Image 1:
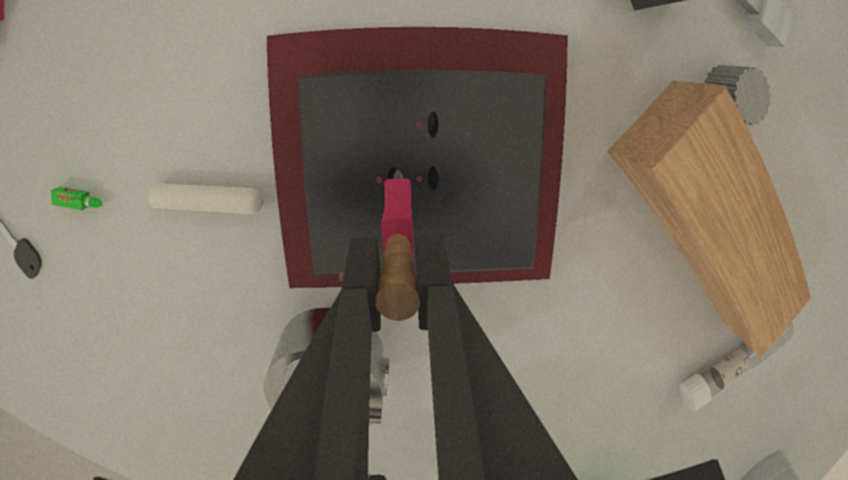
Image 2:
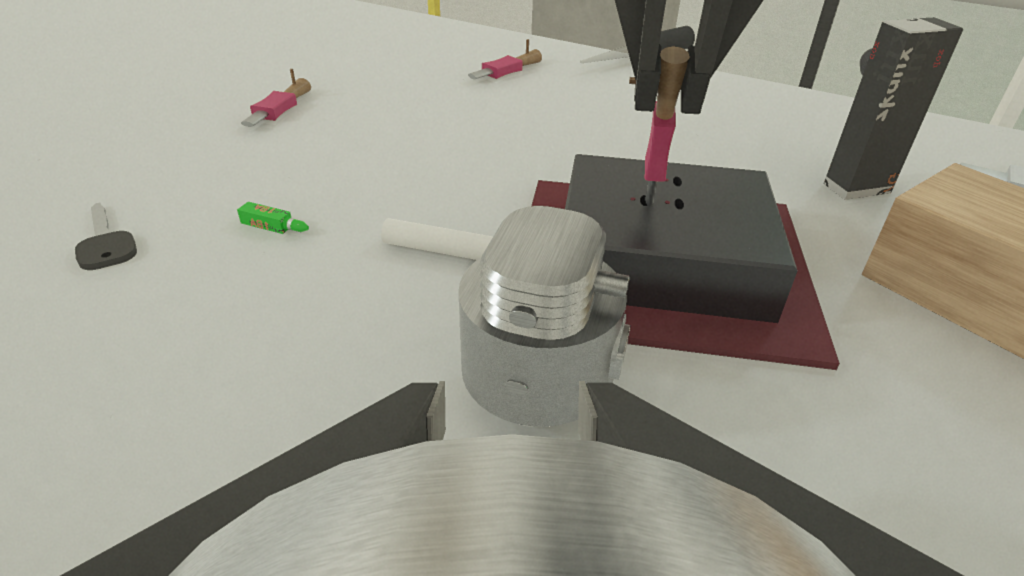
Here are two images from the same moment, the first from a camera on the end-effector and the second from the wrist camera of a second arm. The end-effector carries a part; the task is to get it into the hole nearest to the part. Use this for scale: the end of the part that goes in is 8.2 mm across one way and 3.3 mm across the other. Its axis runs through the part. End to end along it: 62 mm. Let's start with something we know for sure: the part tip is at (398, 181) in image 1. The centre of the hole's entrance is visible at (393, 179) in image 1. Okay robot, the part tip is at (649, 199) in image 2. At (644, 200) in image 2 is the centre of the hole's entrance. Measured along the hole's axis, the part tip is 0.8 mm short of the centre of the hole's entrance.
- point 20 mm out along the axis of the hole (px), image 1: (393, 195)
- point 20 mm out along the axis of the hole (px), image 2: (652, 154)
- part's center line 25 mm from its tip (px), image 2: (658, 148)
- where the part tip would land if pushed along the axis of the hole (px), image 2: (649, 201)
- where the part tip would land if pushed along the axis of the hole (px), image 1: (398, 180)
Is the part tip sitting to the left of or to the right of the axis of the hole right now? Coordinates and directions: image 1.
right
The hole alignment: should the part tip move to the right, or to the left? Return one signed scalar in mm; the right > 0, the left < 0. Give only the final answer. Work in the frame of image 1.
-2
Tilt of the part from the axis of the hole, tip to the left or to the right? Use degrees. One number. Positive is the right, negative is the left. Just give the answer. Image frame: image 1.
+1
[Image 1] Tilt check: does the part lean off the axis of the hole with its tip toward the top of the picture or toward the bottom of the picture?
up
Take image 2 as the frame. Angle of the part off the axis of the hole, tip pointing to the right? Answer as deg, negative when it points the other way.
0
